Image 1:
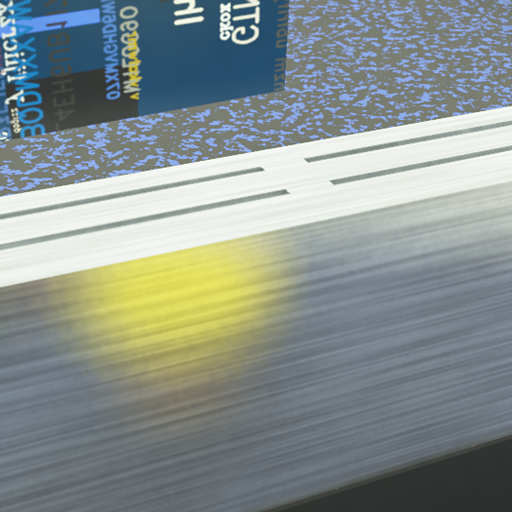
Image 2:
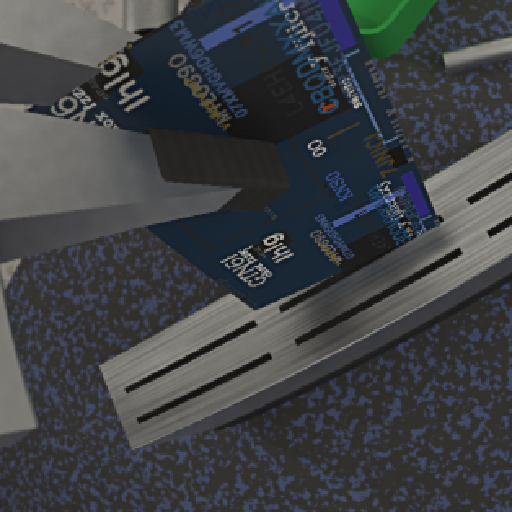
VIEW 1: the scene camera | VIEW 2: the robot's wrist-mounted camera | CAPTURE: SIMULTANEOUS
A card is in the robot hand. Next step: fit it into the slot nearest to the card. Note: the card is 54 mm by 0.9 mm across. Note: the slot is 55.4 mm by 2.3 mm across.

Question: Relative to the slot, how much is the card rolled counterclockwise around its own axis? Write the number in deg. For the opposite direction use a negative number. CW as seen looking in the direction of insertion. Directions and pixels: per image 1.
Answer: -3
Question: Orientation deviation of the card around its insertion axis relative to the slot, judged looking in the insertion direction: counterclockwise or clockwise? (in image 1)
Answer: clockwise
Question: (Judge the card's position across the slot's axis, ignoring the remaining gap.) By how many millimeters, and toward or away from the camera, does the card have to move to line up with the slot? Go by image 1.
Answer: 3 mm toward the camera.
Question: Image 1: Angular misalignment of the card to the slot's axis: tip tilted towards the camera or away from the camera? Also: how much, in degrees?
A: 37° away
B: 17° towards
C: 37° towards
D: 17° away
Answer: D
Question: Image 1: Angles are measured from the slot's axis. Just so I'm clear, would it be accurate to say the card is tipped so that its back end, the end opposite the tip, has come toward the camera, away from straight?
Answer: Yes
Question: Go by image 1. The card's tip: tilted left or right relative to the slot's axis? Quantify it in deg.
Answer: Left, 1°
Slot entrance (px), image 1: (142, 219)
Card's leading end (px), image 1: (132, 116)
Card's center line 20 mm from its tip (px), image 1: (128, 17)
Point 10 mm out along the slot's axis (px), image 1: (138, 166)
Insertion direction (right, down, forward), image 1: [-0.06, 0.85, 0.52]
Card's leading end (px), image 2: (345, 268)
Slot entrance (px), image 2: (359, 265)
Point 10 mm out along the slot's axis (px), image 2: (350, 261)
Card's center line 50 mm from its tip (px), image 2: (259, 164)
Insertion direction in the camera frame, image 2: [0.23, 0.27, 0.93]
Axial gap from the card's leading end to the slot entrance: 18 mm
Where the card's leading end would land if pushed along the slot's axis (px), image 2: (361, 275)
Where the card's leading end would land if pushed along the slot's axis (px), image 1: (139, 212)
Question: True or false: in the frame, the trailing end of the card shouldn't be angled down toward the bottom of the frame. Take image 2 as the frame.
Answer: False
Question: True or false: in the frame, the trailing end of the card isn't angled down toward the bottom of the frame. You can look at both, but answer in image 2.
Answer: True
